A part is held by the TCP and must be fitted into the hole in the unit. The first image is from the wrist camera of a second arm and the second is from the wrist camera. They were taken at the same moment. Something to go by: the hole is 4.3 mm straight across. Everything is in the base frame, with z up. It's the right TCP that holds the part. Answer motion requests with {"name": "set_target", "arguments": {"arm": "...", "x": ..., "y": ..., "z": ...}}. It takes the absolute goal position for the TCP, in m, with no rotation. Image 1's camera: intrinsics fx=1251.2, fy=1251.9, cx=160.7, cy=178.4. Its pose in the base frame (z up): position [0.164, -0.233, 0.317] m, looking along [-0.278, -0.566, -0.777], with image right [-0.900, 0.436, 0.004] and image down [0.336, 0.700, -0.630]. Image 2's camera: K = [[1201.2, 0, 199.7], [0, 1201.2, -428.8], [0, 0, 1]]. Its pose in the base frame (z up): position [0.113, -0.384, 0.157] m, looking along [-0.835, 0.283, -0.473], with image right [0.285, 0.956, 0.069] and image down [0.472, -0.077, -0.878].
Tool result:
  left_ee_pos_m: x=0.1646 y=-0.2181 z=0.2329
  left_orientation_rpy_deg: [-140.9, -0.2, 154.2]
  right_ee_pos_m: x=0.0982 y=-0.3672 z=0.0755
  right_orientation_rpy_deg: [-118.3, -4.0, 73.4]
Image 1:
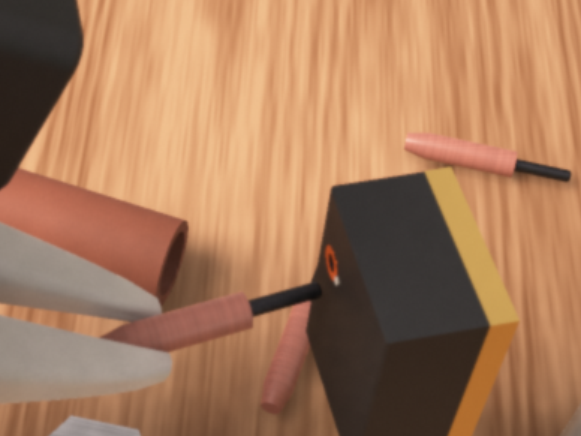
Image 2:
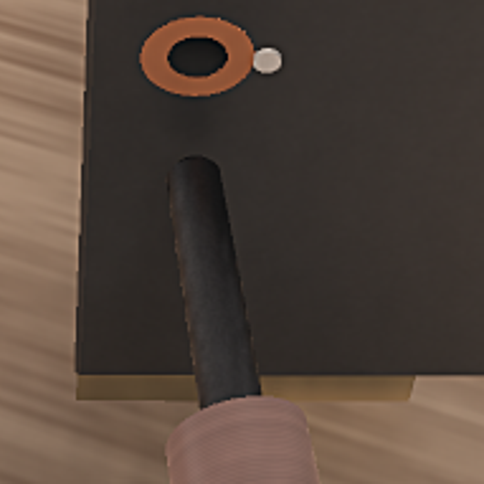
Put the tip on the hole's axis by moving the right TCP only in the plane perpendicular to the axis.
{"name": "set_target", "arguments": {"arm": "right", "x": 0.0982, "y": -0.3674, "z": 0.0852}}
